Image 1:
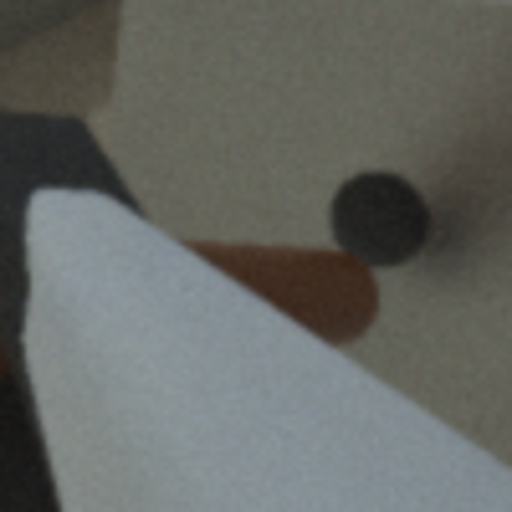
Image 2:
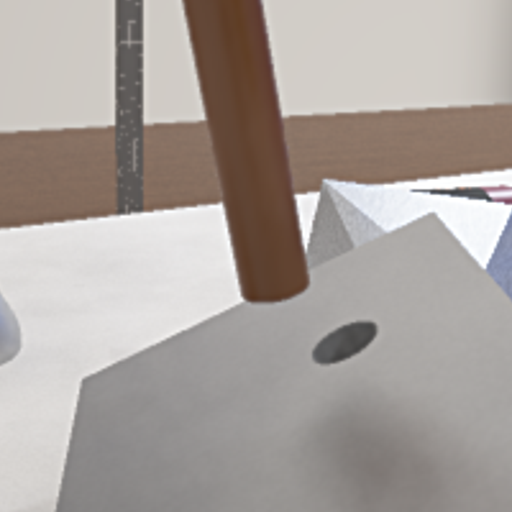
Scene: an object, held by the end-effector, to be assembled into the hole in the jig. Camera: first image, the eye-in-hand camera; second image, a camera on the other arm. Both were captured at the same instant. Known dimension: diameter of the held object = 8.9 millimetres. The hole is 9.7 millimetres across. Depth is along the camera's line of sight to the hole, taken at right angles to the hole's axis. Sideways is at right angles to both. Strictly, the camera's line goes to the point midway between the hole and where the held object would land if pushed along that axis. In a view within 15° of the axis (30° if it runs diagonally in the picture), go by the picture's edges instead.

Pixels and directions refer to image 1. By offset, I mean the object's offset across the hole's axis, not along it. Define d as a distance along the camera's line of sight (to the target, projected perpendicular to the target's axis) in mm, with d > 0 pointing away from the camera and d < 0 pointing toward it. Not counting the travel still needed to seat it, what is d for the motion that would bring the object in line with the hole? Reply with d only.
-2.4
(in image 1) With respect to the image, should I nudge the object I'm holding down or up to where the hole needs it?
up
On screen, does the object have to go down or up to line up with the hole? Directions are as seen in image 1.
Up
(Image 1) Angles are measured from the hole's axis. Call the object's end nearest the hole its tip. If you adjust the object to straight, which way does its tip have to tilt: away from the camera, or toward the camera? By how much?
Toward the camera, 12.4 degrees
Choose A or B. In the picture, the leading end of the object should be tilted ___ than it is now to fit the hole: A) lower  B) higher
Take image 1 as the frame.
B
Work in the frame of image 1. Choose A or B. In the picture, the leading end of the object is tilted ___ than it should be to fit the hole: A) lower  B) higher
A
